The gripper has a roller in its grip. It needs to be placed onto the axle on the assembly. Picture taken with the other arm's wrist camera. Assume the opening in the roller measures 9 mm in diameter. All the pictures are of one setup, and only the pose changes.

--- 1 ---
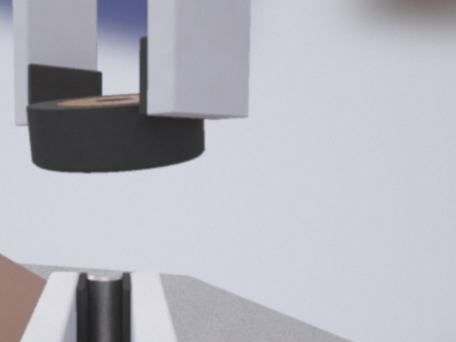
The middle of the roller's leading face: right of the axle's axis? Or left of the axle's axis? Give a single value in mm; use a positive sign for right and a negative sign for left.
3.3
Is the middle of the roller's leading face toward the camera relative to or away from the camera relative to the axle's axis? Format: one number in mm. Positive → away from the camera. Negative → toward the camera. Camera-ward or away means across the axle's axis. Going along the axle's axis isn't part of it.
-4.6
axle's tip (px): [104, 274]
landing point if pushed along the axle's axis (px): [118, 278]
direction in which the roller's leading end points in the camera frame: [0.07, 0.97, 0.25]

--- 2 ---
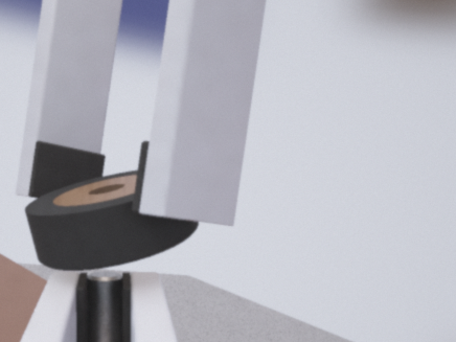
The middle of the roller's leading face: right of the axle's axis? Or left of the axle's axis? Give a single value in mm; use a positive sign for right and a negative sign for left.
3.4
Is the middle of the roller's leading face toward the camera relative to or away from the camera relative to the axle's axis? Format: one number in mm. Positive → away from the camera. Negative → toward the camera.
0.3
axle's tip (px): [104, 274]
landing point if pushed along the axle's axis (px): [118, 273]
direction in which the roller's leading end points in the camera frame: [0.22, 0.95, 0.22]

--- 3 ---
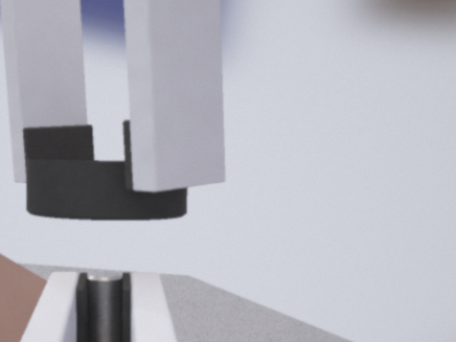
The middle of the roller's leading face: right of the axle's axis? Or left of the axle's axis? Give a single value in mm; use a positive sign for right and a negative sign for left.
0.5
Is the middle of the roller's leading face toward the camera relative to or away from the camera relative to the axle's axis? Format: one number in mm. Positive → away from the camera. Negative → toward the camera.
4.8
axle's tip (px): [104, 274]
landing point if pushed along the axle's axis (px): [106, 270]
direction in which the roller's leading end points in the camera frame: [-0.02, 1.00, 0.08]

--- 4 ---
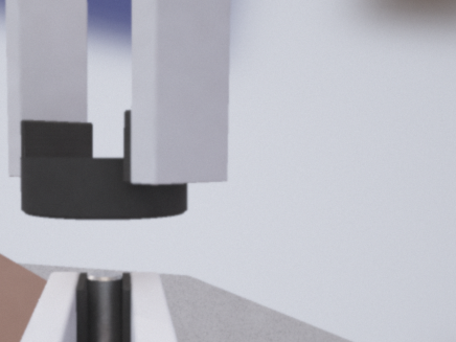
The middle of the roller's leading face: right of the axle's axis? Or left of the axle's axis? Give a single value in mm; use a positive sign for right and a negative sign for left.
0.0
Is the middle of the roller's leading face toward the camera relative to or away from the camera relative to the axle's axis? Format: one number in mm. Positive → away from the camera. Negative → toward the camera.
0.0
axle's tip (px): [104, 274]
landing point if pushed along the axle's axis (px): [104, 274]
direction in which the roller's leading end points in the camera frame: [0.00, 1.00, 0.10]

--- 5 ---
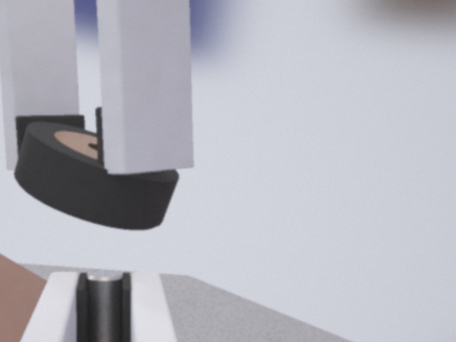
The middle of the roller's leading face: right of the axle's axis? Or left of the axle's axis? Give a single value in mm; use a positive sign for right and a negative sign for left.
-4.0
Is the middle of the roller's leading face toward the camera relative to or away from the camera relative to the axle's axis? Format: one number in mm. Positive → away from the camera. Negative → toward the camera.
9.4
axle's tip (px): [104, 274]
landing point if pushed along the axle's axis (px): [89, 267]
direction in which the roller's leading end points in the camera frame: [-0.32, 0.90, 0.29]

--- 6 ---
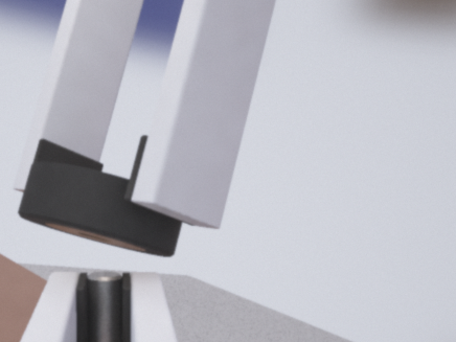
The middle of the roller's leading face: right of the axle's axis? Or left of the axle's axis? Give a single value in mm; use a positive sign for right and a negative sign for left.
-2.3
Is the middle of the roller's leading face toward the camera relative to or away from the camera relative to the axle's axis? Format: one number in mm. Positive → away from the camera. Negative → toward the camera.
2.8
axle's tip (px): [104, 274]
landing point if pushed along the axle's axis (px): [95, 272]
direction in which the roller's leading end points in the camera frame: [-0.26, 0.96, -0.11]

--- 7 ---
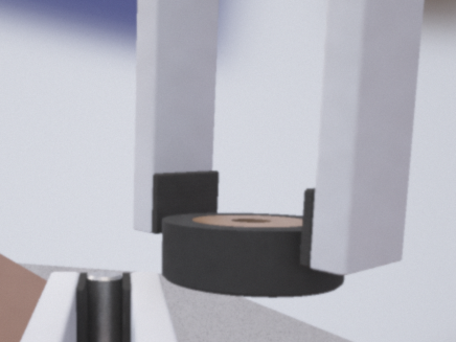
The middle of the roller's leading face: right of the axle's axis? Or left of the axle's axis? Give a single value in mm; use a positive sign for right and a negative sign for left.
34.1
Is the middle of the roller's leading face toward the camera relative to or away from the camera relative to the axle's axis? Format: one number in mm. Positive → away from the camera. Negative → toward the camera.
-7.5
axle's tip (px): [104, 274]
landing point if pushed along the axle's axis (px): [249, 283]
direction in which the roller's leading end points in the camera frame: [0.00, 1.00, 0.09]

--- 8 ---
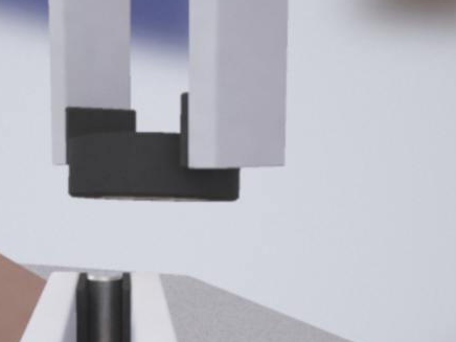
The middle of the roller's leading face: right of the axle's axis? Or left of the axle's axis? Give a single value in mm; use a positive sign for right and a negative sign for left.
11.5
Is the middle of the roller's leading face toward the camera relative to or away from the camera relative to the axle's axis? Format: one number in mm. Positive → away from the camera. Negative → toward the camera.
-3.6
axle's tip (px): [104, 274]
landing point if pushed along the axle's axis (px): [152, 277]
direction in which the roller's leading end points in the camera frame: [-0.03, 1.00, 0.00]
